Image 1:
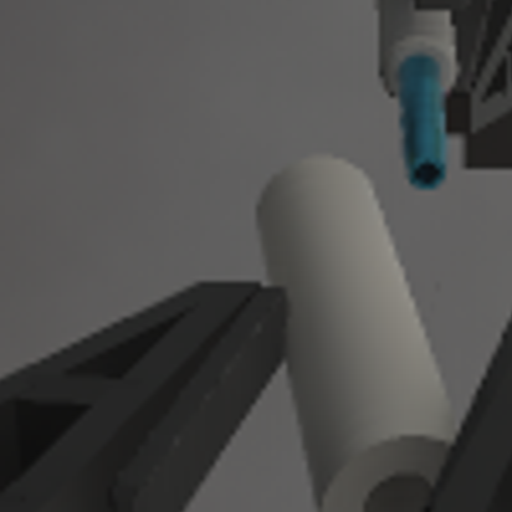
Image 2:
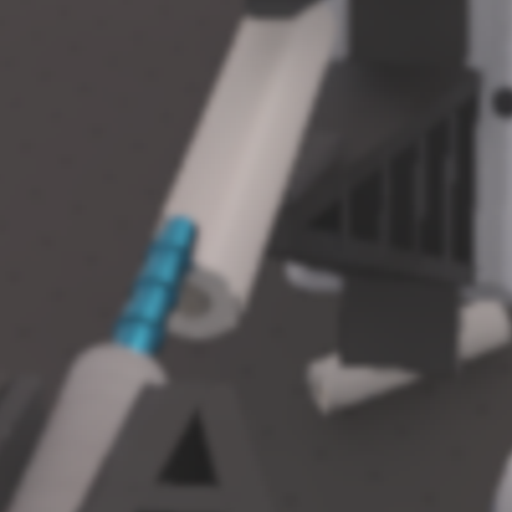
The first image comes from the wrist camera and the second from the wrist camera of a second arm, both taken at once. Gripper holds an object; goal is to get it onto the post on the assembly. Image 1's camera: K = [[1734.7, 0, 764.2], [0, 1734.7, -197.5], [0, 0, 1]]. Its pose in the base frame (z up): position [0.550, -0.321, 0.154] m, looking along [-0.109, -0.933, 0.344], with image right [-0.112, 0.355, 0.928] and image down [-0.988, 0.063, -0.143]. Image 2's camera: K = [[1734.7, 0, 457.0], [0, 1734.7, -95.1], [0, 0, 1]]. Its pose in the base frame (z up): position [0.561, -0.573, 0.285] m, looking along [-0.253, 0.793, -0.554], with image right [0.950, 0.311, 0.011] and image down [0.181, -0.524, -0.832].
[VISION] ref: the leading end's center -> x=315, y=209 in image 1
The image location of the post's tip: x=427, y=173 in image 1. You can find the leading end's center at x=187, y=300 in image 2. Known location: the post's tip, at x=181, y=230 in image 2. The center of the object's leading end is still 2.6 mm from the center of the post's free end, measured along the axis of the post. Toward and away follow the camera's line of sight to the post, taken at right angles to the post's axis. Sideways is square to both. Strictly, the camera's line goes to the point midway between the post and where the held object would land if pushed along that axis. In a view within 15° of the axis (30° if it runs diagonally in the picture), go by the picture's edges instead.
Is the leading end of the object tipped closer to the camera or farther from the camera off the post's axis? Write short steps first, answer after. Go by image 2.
Leading end at x=187, y=300
30 mm back along its center line: x=264, y=96
If it were straight, that would be at x=251, y=128
The difference has a component of 36.4 px closer to the camera
At about 7.84 px/mm, that's 36.4 / 7.84 = 4.6 mm
Its tail end leans asin(4.6 / 30) = 9° that way, so its leading end points farther from the camera
=> Farther

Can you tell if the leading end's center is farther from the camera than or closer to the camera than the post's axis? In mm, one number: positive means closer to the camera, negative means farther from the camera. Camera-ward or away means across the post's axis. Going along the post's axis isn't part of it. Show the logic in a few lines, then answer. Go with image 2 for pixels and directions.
Image 2: leading end at x=187, y=300, post at x=181, y=230
Image 1: leading end at x=315, y=209, post at x=427, y=173
Let g be the gap along the axis, d the offset away from image 2's camera, and s the offset to the right in image 2
s ≈ 2.8 mm
In image 2 it looks -5.7 mm out along the axis: 0.61 g - 0.79 d + 0.01 s = -5.7
In image 1 it looks -9.7 mm across the axis (right is positive): -0.94 d - 0.35 s = -9.7
Solving: g = 2.6 mm, d = 9.3 mm
=> -9.3
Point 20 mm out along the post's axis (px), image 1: x=437, y=299
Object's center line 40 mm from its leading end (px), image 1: x=391, y=477
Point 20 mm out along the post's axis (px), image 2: x=229, y=113
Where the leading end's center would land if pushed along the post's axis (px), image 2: x=180, y=318
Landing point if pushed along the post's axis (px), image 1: x=316, y=193

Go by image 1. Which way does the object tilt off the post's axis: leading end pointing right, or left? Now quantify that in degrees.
Left, 8°

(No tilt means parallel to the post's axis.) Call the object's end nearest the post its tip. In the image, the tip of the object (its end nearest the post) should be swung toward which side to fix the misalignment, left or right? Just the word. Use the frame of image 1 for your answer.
right
